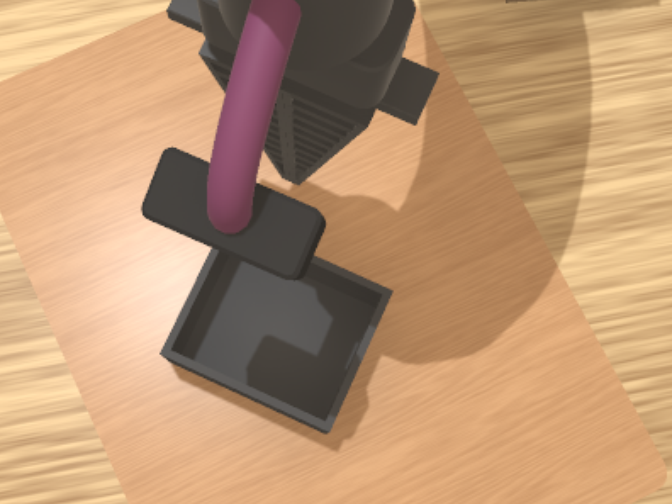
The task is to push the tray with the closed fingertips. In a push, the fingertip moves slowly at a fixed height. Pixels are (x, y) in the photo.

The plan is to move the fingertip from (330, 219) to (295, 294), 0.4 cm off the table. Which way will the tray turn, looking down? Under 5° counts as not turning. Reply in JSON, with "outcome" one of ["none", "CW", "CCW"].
{"outcome": "none"}
